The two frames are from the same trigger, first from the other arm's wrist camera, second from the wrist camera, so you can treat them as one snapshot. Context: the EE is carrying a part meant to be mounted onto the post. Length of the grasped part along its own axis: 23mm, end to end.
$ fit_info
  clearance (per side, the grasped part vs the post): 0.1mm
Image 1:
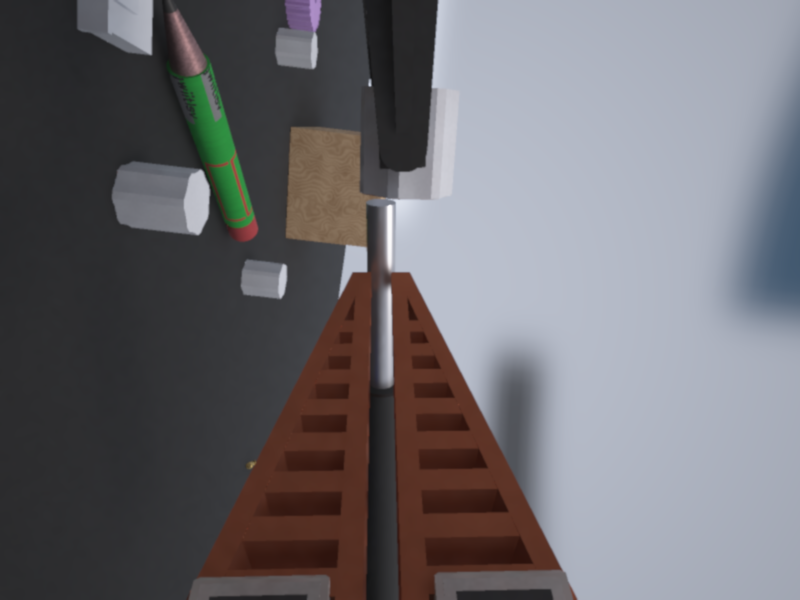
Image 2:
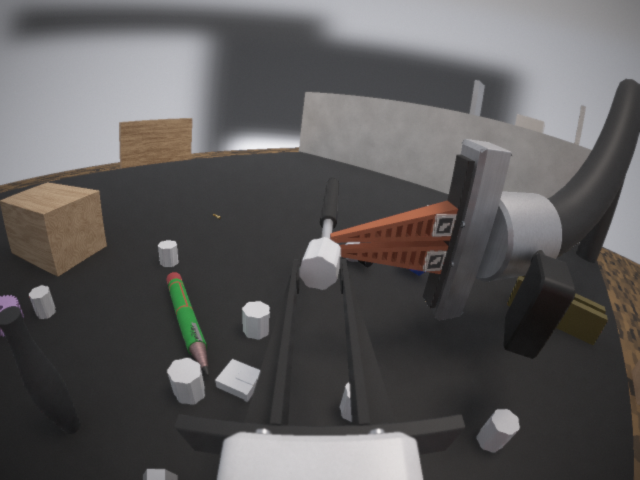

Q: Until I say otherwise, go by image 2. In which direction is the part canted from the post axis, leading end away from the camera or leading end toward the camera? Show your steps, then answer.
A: Leading end at [324, 253]
20 mm back along its center line: [318, 270]
If it were straight, that would be at [321, 272]
The difference has a component of 0.8 px toward the camera
At about 1.48 px/mm, that's 0.8 / 1.48 = 0.5 mm
Its rear end leans asin(0.5 / 20) = 1° that way, so its leading end points away from the camera
So: Away

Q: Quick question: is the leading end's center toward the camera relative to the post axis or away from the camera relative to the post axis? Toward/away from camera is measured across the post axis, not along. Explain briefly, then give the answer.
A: Image 2: leading end at [324, 253], post at [323, 258]
Image 1: leading end at [405, 192], post at [381, 202]
Let g be the gap along the axis, d the offset away from image 2's camera, and s the offset to the right in image 2
s ≈ -0.3 mm
In image 2 it looks -3.5 mm out along the axis: 0.54 g + 0.84 d = -3.5
In image 1 it looks 2.3 mm out along the axis: 0.97 g + 0.01 d - 0.25 s = 2.3
Solving: g = 2.4 mm, d = -5.7 mm
So: Toward

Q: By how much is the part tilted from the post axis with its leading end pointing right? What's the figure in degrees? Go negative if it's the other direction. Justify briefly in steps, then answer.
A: Leading end at [324, 253]
20 mm back along its center line: [318, 270]
If it were straight, that would be at [321, 272]
The difference has a component of 3.1 px left
At about 1.82 px/mm, that's 3.1 / 1.82 = 1.7 mm
Its rear end leans asin(1.7 / 20) = 5° that way, so its leading end points right
So: +5

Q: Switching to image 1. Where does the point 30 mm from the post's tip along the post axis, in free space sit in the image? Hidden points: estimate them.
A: [380, 63]

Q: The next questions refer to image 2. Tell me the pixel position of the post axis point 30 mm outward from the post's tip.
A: [319, 288]

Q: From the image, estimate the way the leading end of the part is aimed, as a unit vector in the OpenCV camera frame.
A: [0.16, -0.45, 0.88]

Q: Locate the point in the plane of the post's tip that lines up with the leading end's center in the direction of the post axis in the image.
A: [324, 251]

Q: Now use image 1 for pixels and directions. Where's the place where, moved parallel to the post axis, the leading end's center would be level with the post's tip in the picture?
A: [404, 202]
